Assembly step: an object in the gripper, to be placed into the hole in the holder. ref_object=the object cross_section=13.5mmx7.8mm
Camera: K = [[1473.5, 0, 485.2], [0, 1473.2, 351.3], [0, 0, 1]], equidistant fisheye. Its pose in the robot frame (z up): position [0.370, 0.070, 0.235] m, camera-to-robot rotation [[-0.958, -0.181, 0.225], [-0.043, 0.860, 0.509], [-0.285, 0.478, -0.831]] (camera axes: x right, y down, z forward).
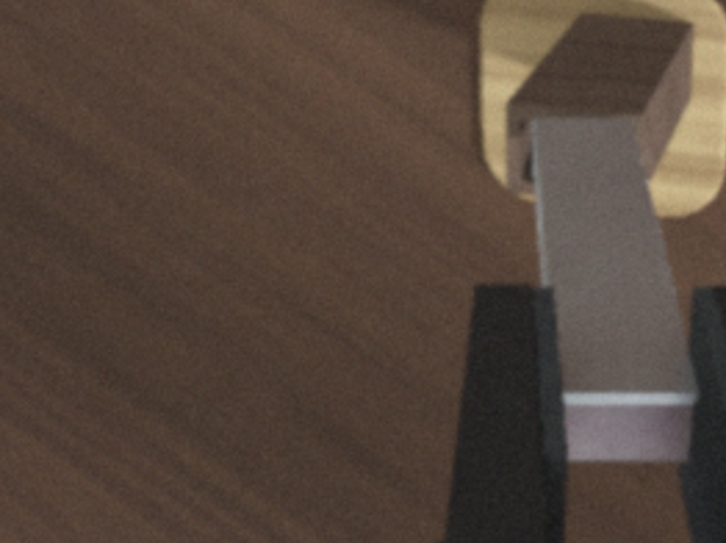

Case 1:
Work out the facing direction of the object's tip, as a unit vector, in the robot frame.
[0.28, 0.01, -0.96]
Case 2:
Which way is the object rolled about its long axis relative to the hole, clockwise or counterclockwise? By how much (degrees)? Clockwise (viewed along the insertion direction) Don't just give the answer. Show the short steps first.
Across its tip, its midline runs from (537, 141) to (627, 142)
Matched to the hole, that would run from (537, 141) to (627, 141)
So it's rolled about 1° clockwise
=> clockwise, 1°
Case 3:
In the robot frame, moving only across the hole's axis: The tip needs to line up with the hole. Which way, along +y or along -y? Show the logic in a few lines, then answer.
Move right ≈ -2.1 mm, along [-1.00, -0.04, 0.00]
Move down in the image ≈ 3.3 mm, along [-0.04, 1.00, 0.00]
y: -2.1 × -0.04 + 3.3 × 1.0 = 3.4 mm
=> +y
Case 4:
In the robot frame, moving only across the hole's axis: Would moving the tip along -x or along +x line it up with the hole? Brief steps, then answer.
Move right ≈ -2.1 mm, along [-1.00, -0.04, 0.00]
Move down in the image ≈ 3.3 mm, along [-0.04, 1.00, 0.00]
x: -2.1 × -1.0 + 3.3 × -0.04 = 2.0 mm
=> +x
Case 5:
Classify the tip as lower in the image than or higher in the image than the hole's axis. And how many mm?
higher, 3.3 mm
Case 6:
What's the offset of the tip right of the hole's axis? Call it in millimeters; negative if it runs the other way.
+2.1
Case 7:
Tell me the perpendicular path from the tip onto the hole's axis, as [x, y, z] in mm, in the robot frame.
[1.9, 3.4, 0.0]
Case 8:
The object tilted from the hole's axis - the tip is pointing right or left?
left
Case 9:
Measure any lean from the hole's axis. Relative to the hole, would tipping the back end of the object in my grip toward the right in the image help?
No
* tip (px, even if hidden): (582, 141)
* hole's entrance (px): (571, 155)
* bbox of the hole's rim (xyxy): [519, 117, 626, 192]
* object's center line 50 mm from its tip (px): (609, 313)
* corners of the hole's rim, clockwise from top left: (519, 117), (626, 128), (624, 192), (519, 180)
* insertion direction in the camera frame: [0.29, -0.48, 0.83]
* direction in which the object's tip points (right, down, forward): [0.00, -0.50, 0.87]
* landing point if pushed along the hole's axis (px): (586, 134)
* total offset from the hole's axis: 3.9 mm
